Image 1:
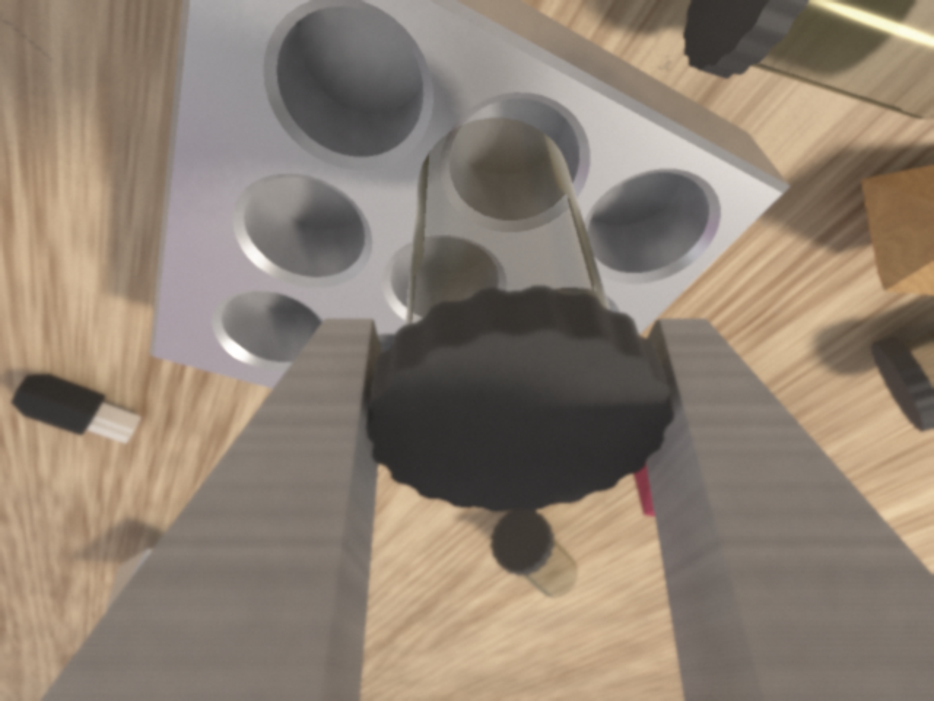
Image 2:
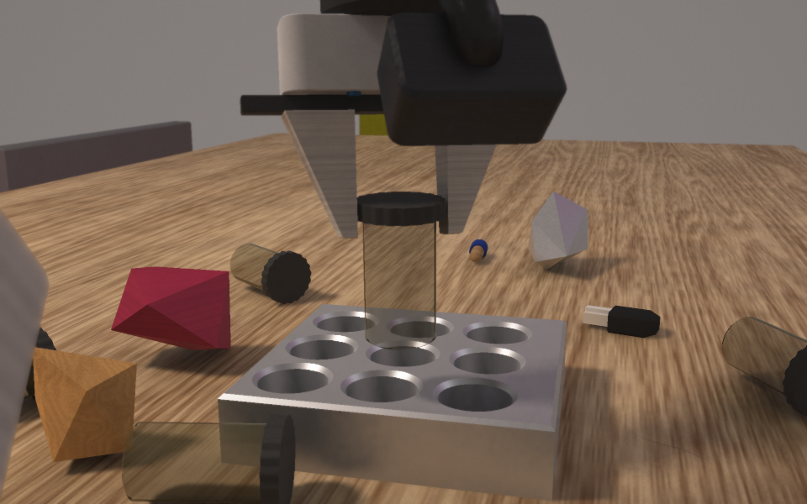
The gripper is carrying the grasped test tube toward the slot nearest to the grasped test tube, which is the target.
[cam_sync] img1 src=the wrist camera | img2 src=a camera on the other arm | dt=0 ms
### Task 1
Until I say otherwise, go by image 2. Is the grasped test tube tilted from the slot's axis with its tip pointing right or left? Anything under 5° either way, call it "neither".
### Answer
neither
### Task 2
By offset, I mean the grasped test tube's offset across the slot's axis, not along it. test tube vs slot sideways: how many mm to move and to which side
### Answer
7 mm, left
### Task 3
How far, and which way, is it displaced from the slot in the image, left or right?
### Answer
7 mm right
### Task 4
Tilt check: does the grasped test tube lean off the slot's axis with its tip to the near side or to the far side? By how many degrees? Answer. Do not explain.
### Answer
1° to the far side
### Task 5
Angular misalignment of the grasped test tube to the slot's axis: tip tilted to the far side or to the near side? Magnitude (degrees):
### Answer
1° to the far side
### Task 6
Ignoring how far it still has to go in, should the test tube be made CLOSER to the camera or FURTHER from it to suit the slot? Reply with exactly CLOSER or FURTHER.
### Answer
FURTHER
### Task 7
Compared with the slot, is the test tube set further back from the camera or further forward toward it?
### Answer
Further forward
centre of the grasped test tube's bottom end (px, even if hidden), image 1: (492, 190)
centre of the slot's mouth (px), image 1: (514, 169)
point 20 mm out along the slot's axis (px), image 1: (521, 221)
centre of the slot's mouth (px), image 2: (381, 385)
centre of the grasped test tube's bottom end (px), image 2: (400, 338)
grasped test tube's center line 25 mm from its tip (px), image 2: (399, 275)
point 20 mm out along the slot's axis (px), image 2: (381, 337)
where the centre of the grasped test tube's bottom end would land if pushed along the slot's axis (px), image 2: (400, 391)
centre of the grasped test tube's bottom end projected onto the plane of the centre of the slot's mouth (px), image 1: (488, 134)
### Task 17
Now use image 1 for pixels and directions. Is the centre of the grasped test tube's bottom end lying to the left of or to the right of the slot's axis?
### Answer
left
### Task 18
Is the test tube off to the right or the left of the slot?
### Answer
It's off to the left.
